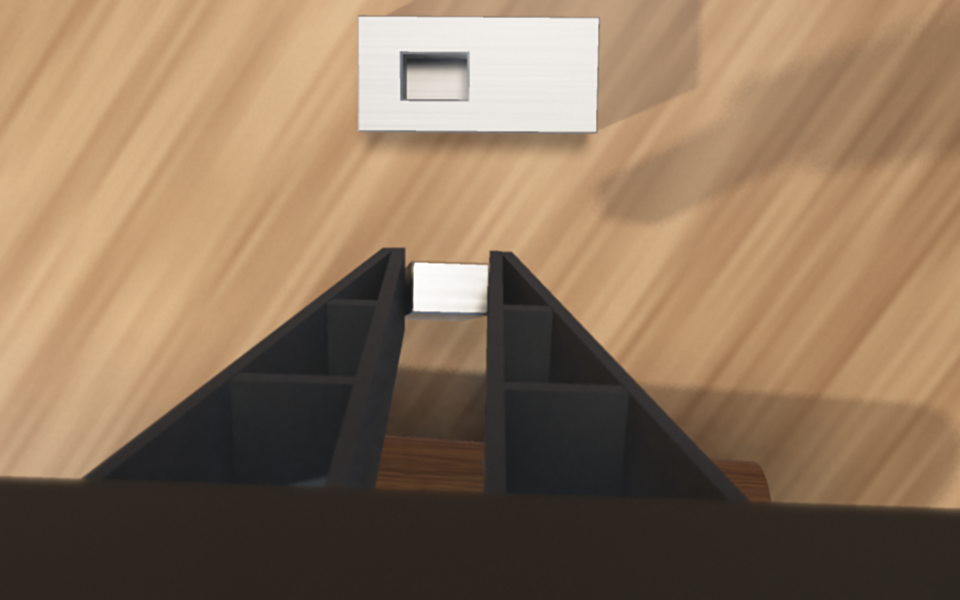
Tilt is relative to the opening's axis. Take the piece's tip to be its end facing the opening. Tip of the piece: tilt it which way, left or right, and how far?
8.1° to the right

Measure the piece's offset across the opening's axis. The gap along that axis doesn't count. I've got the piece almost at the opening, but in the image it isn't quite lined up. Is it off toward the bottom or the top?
bottom

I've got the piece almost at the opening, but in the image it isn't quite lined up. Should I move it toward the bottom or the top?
top

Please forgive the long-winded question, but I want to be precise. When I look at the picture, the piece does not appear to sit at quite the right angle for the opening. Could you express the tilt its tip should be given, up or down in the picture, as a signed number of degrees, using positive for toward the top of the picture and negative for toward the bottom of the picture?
+10.8°
